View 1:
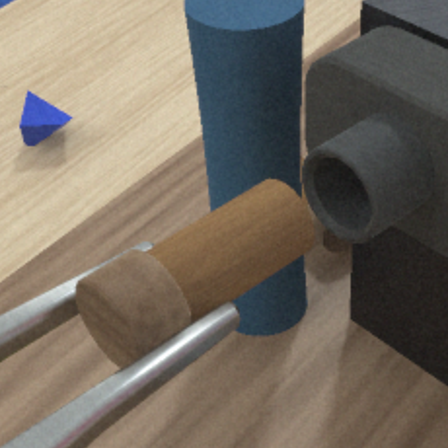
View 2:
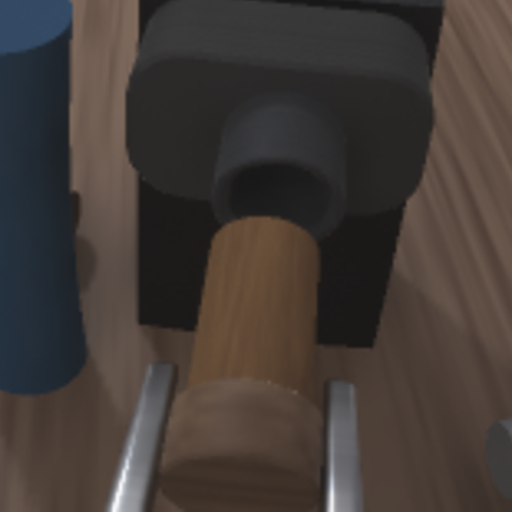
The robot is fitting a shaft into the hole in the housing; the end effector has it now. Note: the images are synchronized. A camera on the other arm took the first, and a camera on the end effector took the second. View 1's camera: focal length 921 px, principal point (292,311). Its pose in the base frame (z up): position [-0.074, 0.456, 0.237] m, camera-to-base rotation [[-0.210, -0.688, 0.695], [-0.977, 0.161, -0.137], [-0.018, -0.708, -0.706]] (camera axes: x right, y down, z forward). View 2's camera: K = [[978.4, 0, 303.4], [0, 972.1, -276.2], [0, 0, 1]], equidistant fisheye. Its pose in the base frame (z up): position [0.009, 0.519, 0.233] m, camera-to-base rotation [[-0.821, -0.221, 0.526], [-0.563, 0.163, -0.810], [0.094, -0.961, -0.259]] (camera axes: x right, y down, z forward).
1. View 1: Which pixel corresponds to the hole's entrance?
(337,197)
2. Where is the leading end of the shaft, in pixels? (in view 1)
(285,216)
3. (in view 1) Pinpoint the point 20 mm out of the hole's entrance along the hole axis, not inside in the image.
(265,243)
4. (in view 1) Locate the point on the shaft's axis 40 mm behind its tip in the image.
(120,319)
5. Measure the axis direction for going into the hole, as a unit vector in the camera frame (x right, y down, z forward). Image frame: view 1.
[0.72, -0.50, 0.48]
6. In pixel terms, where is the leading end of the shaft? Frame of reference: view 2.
(264,253)
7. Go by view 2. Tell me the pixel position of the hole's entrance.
(277,205)
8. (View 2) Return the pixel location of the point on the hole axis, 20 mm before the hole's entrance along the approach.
(268,294)
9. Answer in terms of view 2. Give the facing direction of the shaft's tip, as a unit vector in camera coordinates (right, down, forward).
[0.04, -0.26, 0.97]
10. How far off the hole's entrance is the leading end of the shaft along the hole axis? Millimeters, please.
13 mm
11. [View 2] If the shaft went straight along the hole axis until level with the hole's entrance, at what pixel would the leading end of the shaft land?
(271,195)
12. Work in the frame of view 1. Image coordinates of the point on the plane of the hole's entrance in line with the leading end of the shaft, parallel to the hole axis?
(333,186)
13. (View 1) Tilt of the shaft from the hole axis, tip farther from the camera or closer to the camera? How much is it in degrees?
0°
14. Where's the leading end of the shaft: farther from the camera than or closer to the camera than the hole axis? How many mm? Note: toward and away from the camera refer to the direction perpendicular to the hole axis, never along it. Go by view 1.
Closer, 1 mm
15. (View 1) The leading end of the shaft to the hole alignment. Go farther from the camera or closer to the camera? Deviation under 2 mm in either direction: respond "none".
none
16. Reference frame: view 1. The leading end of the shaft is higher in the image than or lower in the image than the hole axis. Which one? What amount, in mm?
Higher, 2 mm
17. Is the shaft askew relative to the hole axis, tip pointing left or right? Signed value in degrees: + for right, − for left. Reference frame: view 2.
0
